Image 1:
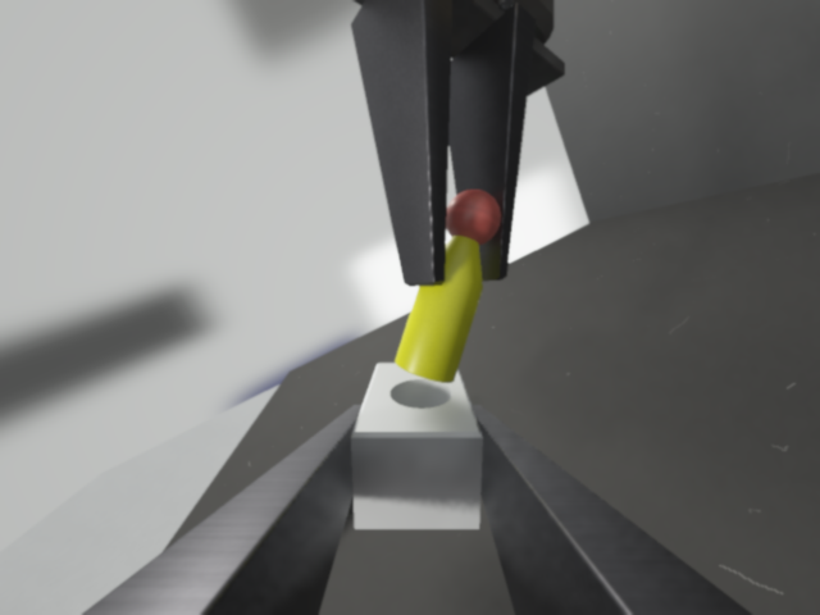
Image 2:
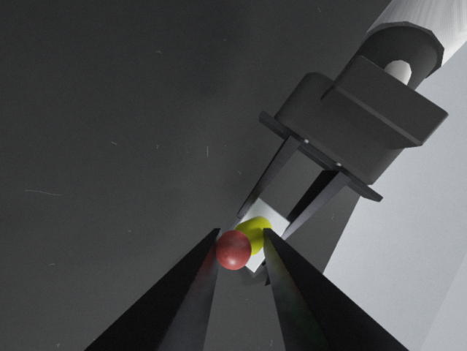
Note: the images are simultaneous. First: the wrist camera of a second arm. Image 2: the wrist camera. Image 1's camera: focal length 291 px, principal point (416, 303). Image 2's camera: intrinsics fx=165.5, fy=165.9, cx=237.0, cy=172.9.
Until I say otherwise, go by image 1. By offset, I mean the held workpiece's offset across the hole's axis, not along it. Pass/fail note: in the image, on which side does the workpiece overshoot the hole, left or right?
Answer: Right
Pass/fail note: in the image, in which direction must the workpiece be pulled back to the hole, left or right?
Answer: Left
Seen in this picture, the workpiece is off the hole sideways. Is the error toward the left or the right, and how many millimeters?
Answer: Toward the right, 1.2 mm
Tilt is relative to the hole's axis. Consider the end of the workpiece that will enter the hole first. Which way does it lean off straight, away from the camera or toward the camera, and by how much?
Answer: Toward the camera, 11°
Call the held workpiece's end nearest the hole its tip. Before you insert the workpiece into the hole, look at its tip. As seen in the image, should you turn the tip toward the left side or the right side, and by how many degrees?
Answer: The right side, 17 degrees
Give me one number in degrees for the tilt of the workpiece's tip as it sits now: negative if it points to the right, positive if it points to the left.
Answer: +17°
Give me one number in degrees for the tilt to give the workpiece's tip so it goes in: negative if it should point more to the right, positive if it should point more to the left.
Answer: -17°
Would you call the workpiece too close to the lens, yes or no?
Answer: Yes
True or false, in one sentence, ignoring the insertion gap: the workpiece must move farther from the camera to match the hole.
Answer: True, it must move farther from the camera.
